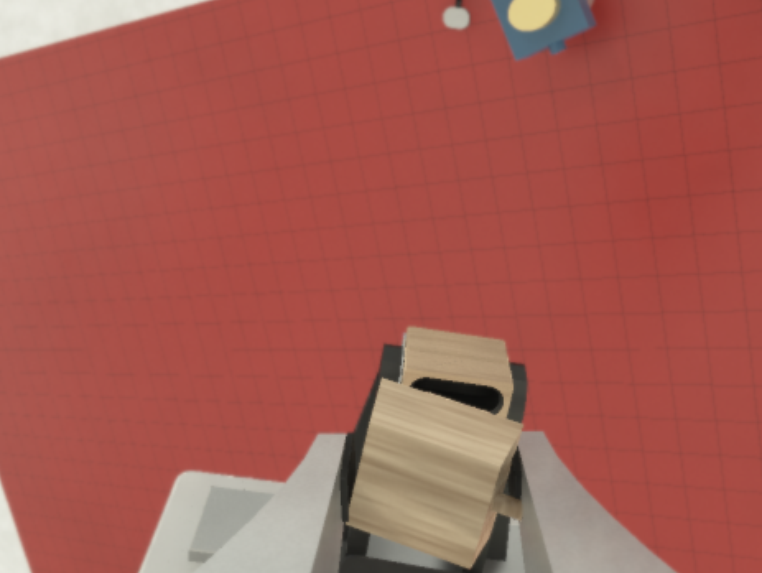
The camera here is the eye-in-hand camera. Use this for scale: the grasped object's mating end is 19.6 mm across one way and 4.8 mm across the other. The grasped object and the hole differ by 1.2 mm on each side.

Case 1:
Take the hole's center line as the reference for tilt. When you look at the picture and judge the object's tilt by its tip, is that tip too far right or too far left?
The tip is too far right.
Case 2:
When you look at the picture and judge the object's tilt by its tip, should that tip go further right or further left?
The tip should go further left.
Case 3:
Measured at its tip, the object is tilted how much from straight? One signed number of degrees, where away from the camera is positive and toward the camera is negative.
+7°
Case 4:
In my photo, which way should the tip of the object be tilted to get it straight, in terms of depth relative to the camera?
Toward the camera
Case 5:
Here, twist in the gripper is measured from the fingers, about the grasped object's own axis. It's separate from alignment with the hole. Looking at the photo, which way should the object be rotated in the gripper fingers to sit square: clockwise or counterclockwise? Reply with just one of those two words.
counterclockwise
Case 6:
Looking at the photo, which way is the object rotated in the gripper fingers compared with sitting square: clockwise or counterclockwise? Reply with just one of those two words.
clockwise
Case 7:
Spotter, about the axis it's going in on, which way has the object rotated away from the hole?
Clockwise
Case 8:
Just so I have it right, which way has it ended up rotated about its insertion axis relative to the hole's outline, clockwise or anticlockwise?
Clockwise
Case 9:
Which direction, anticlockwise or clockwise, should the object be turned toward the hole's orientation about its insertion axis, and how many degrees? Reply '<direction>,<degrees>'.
anticlockwise,3
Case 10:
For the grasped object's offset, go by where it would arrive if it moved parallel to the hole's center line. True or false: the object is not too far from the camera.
True
